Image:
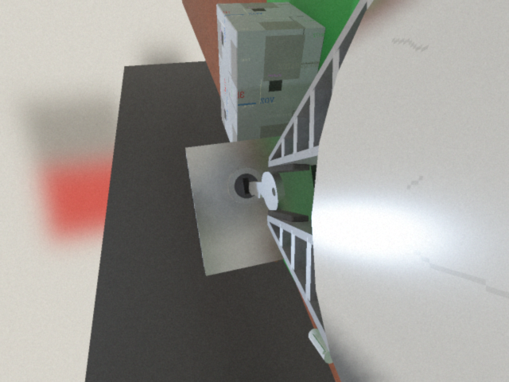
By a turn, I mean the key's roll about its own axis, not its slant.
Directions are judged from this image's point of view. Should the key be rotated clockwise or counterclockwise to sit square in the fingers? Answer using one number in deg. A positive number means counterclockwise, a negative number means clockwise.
-11
